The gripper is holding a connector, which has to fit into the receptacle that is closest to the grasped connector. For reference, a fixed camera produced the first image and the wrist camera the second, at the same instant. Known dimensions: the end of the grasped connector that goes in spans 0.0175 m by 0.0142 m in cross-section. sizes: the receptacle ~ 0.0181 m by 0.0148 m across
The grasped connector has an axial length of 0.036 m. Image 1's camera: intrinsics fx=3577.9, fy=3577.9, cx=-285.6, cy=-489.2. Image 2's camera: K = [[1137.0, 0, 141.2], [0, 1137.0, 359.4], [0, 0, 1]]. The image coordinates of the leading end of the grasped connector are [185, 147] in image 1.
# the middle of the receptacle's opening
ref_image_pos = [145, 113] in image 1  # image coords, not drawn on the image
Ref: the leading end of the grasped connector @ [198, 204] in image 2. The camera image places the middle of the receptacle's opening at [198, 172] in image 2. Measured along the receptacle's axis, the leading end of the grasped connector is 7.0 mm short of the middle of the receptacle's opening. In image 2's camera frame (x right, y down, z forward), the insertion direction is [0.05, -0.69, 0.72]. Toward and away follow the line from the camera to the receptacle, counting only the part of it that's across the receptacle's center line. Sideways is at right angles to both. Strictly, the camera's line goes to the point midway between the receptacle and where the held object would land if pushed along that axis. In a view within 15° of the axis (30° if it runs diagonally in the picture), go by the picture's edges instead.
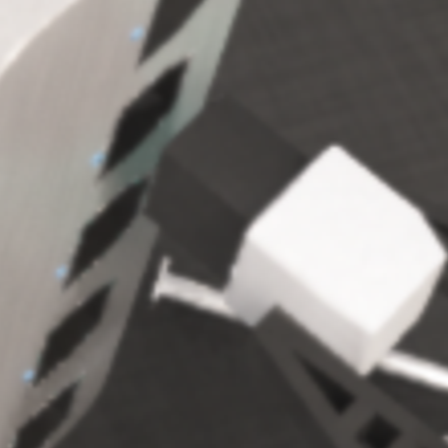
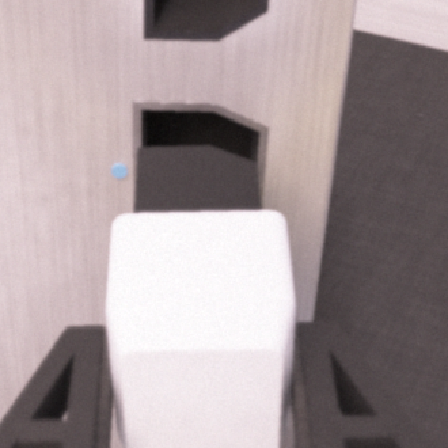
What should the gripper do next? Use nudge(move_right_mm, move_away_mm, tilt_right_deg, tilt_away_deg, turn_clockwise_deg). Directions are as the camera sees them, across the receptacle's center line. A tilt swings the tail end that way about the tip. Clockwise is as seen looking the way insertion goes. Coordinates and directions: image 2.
nudge(-0.1, -0.1, -1, 0, 3)
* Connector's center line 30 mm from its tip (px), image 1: [363, 294]
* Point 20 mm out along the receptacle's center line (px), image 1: [259, 211]
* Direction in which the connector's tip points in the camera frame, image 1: [-0.72, -0.56, 0.41]
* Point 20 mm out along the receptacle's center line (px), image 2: [196, 271]
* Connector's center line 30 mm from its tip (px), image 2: [201, 374]
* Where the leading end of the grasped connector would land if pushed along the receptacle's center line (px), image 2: [199, 172]
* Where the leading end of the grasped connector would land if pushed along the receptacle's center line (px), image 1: [145, 113]
